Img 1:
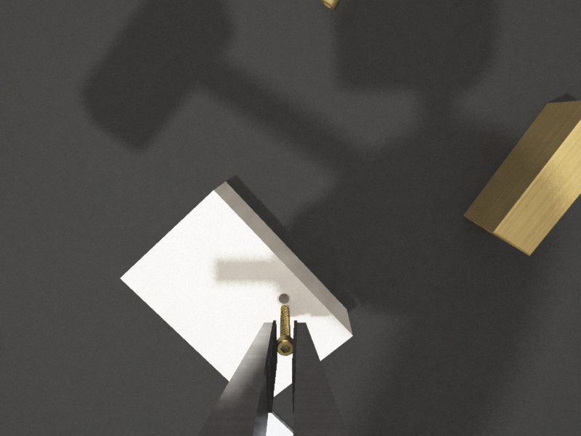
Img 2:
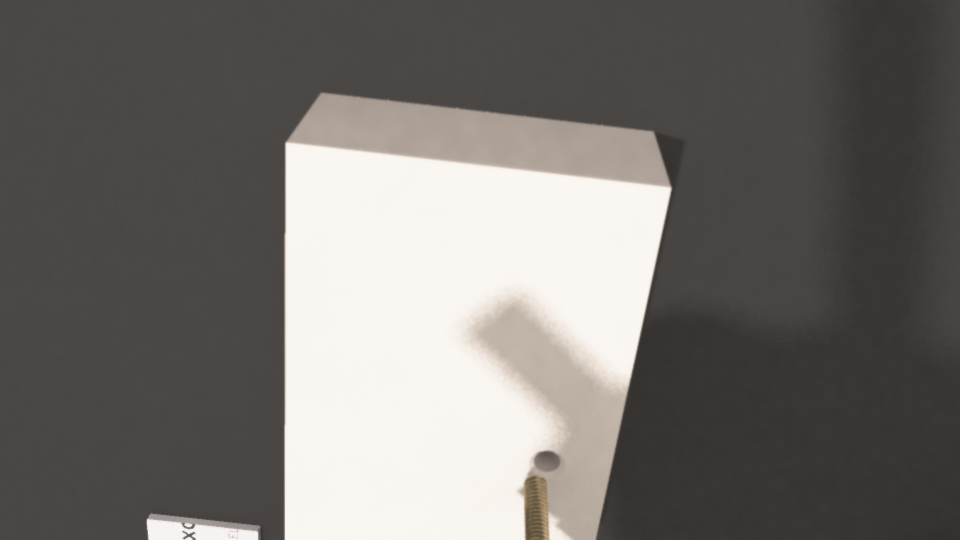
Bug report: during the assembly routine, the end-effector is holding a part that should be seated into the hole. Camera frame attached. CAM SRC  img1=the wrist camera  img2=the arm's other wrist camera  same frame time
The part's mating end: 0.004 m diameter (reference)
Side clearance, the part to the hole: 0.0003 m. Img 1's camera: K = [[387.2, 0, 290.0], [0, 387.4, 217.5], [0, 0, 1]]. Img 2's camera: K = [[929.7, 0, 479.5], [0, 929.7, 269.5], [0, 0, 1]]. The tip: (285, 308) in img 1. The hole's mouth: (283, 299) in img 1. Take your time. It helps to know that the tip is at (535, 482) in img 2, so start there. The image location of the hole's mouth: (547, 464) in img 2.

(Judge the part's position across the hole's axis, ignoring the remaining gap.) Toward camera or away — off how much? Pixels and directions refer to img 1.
3.0 mm away from the camera.

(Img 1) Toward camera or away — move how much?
3.0 mm toward the camera.

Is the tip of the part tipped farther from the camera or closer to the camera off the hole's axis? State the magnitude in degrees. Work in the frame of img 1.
Farther, 0.3°

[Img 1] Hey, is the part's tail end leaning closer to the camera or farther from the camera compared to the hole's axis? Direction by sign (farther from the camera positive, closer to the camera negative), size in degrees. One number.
-0.3

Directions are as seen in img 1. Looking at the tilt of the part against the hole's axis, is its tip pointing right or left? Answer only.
Left

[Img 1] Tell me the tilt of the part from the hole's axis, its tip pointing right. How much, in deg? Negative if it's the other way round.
-3.0
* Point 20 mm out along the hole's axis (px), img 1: (281, 323)
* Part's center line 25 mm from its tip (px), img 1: (285, 341)
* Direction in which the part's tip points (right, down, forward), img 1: [-0.02, -0.24, 0.97]
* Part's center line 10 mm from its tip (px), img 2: (536, 526)
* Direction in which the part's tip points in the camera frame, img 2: [0.03, -0.50, 0.87]
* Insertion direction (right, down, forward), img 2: [0.06, -0.47, 0.88]
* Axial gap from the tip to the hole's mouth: 1.9 mm
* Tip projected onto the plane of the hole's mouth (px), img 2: (535, 475)
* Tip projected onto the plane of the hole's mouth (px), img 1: (285, 306)
